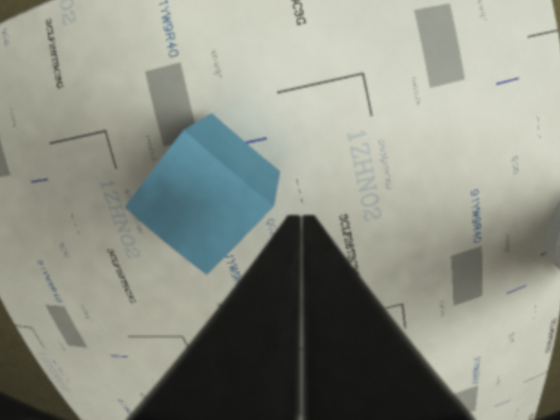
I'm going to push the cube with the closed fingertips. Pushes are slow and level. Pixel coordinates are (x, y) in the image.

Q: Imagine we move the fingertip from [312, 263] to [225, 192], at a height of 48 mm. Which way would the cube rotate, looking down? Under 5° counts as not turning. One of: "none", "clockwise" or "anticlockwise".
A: anticlockwise
